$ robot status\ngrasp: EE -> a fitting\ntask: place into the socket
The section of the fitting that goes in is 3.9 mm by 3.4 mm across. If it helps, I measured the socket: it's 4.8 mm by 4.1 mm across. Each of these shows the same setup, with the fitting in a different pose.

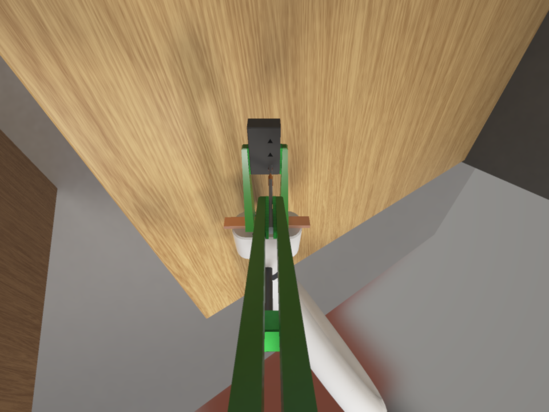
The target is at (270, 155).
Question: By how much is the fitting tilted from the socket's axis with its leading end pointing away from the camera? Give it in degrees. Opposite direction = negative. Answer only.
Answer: 0.0
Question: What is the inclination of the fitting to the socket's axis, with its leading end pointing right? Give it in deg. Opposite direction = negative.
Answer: 0.0
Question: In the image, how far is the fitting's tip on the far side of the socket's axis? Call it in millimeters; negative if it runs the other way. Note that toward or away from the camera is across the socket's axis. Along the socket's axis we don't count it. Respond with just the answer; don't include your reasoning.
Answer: 0.0
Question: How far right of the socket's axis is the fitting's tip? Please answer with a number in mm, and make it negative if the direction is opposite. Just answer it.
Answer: 0.0

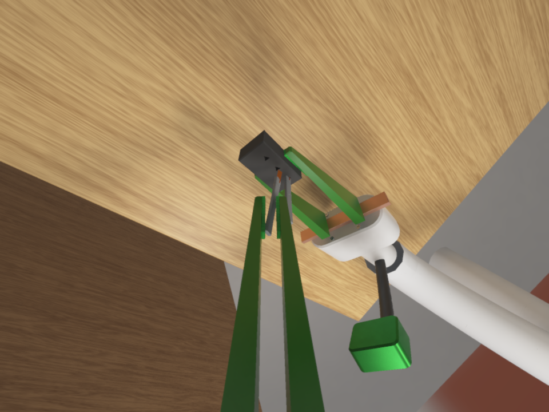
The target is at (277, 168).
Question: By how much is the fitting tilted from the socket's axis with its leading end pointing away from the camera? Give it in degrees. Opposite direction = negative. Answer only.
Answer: -6.2
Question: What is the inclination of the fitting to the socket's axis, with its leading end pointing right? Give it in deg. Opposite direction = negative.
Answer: 7.7
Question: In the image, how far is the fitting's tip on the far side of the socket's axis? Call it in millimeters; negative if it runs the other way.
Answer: -2.9
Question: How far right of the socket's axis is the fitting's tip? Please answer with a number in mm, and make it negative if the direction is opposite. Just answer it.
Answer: 1.8

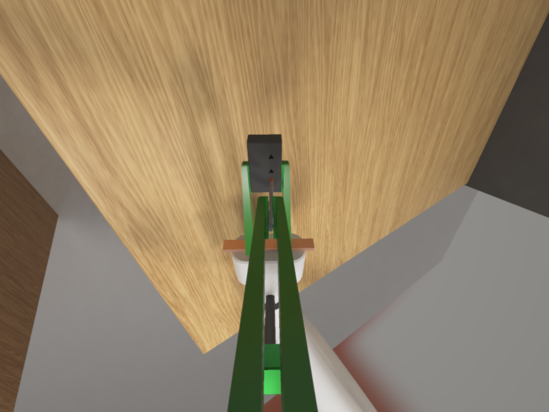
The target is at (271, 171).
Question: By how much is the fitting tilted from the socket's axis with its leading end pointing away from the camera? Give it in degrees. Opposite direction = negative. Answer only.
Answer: 0.3
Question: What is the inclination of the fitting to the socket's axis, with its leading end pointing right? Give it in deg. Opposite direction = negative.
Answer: 0.8
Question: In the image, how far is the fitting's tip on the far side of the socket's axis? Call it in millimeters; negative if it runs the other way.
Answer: 0.2
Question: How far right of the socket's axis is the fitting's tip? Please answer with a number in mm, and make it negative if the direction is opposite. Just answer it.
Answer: 0.0

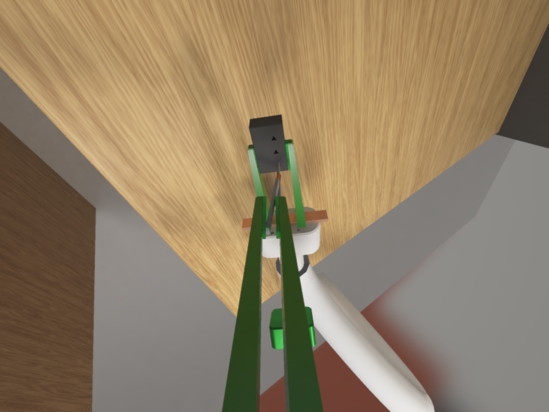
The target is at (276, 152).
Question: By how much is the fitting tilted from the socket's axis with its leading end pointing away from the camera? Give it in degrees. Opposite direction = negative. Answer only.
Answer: -2.0
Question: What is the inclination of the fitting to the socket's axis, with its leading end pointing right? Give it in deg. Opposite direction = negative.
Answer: 9.4
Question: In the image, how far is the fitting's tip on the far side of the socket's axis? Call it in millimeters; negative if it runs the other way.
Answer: 0.7
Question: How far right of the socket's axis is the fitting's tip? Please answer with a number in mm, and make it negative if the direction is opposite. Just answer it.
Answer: 1.8

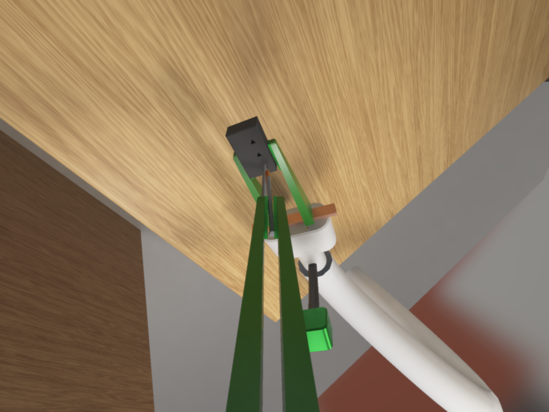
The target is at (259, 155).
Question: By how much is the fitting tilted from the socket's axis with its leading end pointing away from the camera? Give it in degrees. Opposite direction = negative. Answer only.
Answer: -8.8
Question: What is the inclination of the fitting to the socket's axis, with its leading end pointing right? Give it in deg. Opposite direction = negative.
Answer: -3.6
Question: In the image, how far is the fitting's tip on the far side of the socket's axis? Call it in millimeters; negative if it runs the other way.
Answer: -2.6
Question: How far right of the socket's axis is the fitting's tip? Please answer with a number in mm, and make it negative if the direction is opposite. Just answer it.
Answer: 7.4
